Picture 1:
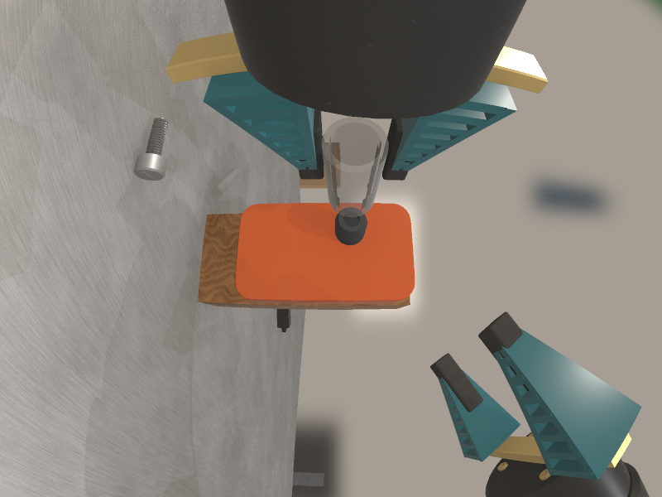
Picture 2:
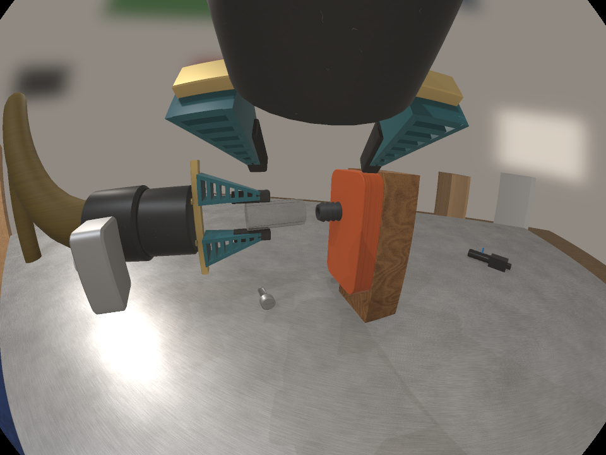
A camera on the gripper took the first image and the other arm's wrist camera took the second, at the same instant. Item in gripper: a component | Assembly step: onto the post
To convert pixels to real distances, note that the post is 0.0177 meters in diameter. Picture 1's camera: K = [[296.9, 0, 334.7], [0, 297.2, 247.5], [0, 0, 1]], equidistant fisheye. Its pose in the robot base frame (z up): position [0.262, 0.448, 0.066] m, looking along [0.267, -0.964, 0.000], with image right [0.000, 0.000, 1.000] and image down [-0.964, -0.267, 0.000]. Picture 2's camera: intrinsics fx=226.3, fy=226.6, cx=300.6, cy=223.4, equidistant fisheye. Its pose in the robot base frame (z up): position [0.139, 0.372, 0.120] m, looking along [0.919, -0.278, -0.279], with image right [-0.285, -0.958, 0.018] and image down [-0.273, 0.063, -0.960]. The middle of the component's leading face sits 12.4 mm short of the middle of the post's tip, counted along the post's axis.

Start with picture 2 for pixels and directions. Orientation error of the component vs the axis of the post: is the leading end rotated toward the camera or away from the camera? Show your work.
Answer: If it were straight, the component would be seen about 73° from end-on
It's seen about 70° from end-on
Its back end leans 73 - 70 = 3° toward the camera, so its leading end points away from the camera
Final answer: Away
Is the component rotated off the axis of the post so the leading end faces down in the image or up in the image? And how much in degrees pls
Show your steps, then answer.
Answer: Leading end at [301, 211]
30 mm back along its center line: [268, 214]
If it were straight, that would be at [268, 213]
The difference has a component of 1.4 px down in the image
At about 1.17 px/mm, that's 1.4 / 1.17 = 1.2 mm
Its back end leans asin(1.2 / 30) = 2° that way, so its leading end points up in the image
Final answer: 2 degrees up
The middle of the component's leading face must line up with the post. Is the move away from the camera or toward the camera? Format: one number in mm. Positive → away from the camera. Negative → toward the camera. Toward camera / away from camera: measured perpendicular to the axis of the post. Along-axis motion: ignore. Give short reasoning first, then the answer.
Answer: Picture 2: leading end at [301, 211], post at [318, 212]
Picture 1: leading end at [351, 195], post at [351, 219]
Let g be the gap along the axis, d the offset away from picture 2's camera, and s the offset downward in picture 2
s ≈ -1.4 mm
In picture 2 it looks 14.4 mm out along the axis: 0.94 g + 0.35 d = 14.4
In picture 1 it looks 11.8 mm out along the axis: 0.36 g + 0.86 d - 0.36 s = 11.8
Solving: g = 12.4 mm, d = 8.0 mm
Final answer: -8.0
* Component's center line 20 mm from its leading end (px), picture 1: [352, 178]
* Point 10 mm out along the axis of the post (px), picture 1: [352, 211]
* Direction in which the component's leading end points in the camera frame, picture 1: [0.02, 0.20, 0.98]
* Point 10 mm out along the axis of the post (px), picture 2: [307, 212]
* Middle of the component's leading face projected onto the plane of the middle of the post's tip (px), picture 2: [314, 210]
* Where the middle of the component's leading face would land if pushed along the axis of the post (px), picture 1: [350, 205]
